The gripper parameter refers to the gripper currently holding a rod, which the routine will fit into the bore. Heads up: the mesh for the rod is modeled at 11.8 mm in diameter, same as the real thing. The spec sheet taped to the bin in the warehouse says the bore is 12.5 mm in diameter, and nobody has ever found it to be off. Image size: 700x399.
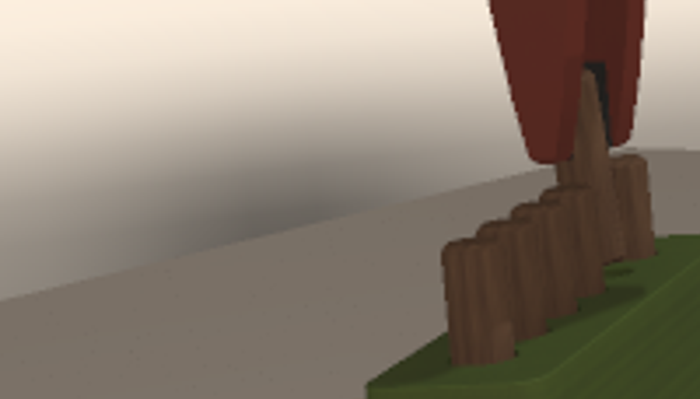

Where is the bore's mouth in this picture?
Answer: (603, 273)

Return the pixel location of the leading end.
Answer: (599, 262)

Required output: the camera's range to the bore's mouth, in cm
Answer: 55.3 cm

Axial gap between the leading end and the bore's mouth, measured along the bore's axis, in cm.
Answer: 0.24 cm

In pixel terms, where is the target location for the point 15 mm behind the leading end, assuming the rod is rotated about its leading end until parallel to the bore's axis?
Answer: (593, 193)

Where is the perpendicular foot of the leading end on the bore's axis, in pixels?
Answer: (602, 262)

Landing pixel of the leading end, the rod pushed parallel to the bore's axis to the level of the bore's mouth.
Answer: (600, 272)

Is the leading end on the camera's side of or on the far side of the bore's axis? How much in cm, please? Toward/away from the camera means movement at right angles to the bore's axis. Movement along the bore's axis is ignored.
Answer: Unclear from this view: somewhere between 0.20 cm to the camera's side and 1.50 cm to the far side. A closer look or another angle would help.

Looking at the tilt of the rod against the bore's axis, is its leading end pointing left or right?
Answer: Right
